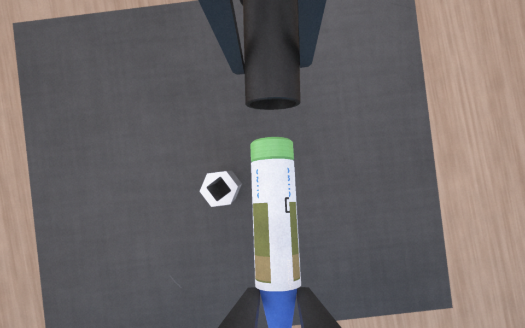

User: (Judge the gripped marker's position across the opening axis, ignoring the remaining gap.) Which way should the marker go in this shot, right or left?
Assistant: It should go right.
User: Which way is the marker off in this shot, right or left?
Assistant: It's off to the left.
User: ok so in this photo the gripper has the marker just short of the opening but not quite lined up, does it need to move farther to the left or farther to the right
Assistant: farther to the right
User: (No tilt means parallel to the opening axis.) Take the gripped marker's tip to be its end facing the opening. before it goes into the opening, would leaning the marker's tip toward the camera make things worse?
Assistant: no
